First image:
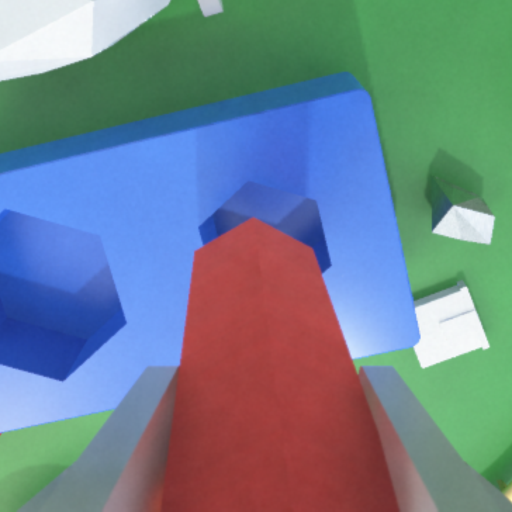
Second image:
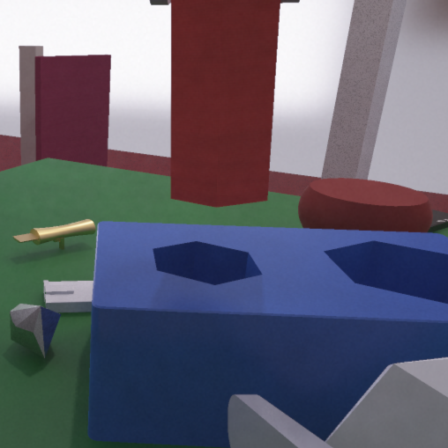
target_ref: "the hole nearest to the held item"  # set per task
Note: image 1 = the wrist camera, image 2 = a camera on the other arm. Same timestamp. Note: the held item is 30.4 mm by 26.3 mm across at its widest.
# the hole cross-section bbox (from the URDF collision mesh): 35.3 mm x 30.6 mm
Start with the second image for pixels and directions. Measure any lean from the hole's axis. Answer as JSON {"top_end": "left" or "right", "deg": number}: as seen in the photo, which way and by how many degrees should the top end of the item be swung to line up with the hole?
{"top_end": "right", "deg": 5}
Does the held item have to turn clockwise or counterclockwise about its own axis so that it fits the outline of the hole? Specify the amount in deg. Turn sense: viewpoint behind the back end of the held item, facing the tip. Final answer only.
Counterclockwise, 13°
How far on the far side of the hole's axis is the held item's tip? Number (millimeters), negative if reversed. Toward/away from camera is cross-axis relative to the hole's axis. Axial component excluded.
+1
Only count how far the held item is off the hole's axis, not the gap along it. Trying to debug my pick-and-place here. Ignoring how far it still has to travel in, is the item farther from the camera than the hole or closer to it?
Farther
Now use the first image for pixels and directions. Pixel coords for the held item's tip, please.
(254, 282)
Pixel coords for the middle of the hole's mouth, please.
(265, 246)
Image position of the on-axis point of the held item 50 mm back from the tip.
(265, 396)
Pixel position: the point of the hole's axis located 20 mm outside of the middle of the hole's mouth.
(262, 275)
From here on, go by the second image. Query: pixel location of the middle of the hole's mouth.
(204, 260)
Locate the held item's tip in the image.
(219, 192)
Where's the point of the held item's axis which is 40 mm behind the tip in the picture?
(224, 46)
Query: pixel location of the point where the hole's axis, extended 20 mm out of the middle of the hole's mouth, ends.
(211, 197)
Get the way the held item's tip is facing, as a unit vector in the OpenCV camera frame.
[0.06, 0.93, 0.36]
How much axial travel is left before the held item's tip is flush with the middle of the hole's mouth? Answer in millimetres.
22 mm
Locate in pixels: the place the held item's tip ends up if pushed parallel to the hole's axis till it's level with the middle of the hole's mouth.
(211, 260)
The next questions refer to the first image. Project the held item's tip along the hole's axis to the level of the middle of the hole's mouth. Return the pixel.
(257, 249)
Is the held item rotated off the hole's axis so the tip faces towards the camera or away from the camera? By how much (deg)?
Away, 1°
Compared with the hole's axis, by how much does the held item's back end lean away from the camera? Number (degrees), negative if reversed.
-1
